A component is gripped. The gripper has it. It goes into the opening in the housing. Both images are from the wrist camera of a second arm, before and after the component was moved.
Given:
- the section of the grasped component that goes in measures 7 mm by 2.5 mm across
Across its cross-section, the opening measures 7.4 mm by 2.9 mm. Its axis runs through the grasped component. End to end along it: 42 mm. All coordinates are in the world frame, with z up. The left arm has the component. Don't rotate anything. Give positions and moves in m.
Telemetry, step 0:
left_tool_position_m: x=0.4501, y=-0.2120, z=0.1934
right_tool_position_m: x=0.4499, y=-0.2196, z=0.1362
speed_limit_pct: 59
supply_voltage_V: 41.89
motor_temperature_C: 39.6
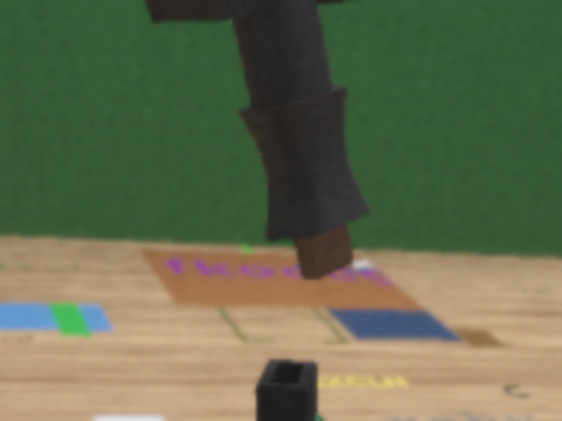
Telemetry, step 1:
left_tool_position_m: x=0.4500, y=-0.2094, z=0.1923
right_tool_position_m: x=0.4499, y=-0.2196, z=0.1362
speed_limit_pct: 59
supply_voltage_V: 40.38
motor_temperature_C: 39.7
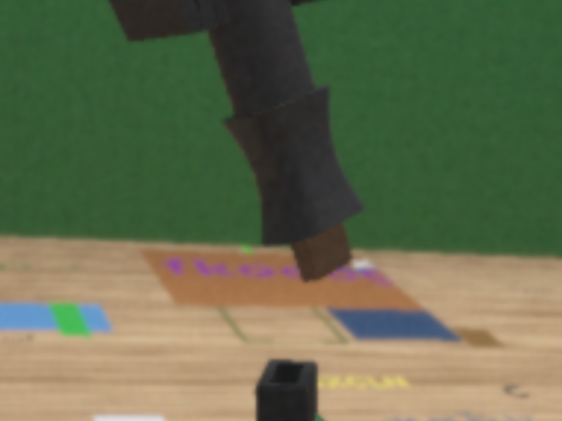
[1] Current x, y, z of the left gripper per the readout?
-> x=0.4500, y=-0.2094, z=0.1923

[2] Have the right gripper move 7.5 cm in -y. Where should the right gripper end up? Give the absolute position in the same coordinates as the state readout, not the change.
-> x=0.4499, y=-0.2946, z=0.1362

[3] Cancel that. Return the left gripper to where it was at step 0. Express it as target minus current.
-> x=0.0001, y=-0.0026, z=0.0011
